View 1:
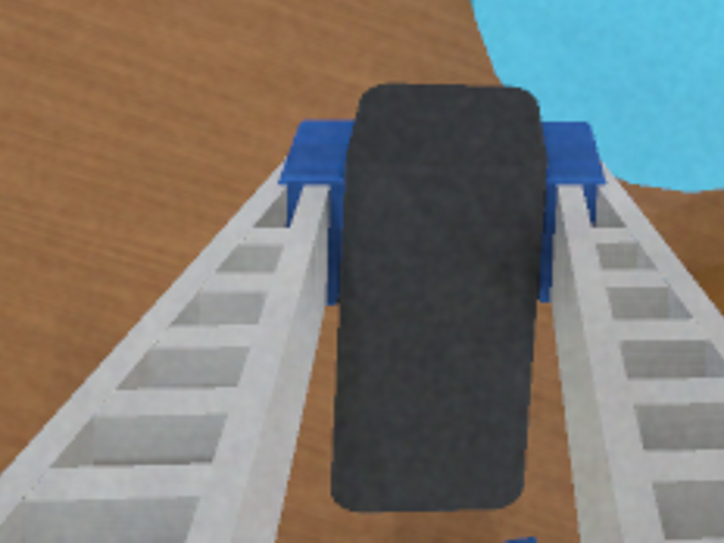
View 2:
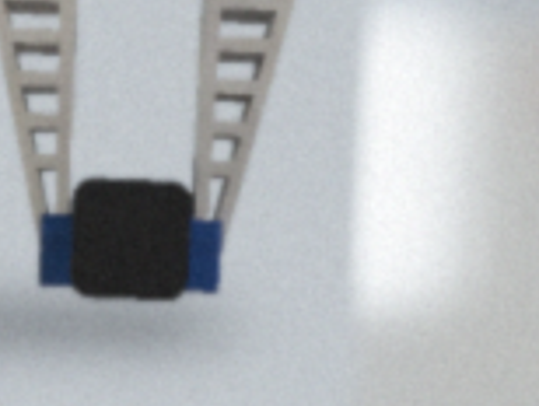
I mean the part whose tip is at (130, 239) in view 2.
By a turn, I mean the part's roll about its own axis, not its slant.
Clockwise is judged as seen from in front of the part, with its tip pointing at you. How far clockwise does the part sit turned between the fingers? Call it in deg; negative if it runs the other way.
0
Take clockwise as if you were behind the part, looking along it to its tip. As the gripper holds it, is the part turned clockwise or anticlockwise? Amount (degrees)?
0 degrees
